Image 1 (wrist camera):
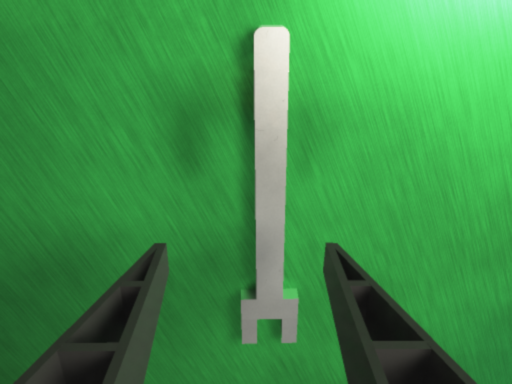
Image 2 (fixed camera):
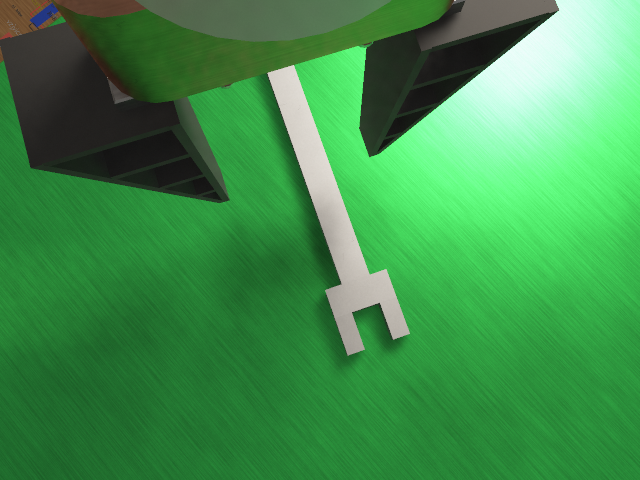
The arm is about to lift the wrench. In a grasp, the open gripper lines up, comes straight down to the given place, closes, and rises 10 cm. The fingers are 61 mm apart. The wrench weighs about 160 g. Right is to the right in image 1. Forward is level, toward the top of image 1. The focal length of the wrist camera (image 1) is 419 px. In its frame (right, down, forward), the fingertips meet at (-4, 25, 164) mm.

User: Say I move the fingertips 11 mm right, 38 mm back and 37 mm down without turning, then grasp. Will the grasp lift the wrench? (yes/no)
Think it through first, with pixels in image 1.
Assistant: Open fingertips: (207, 275) and (327, 274)
Their height above the table: 5 mm
Way in: clear.
The fingers overlap it by 3 mm from their tips.
Width at the pads: 13 mm
Once gripped, the pads press on it head-on.
Weight: about 160 g
Center of mass: (269, 224), 29 mm horizontally from the middle of where it's gripped
The pads can hold that.
Answer: yes
